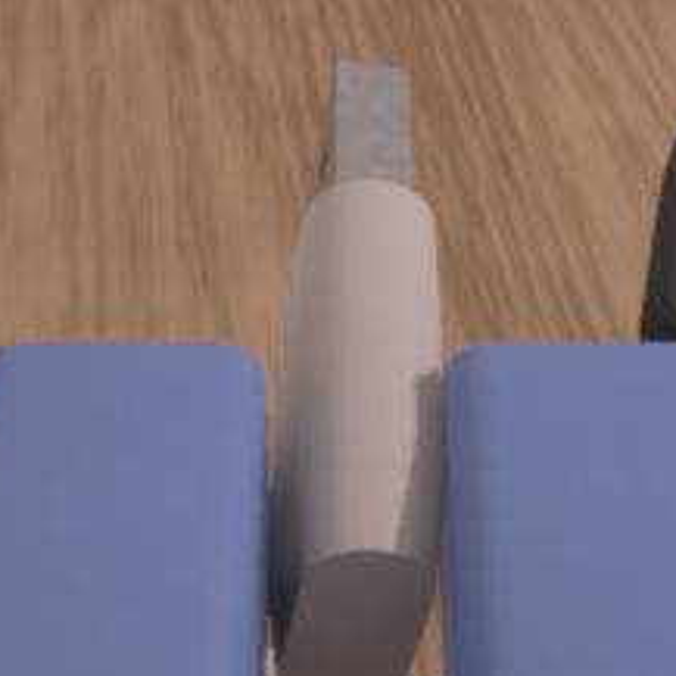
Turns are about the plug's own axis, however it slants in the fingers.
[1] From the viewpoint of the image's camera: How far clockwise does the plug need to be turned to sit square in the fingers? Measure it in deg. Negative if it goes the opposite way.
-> -11
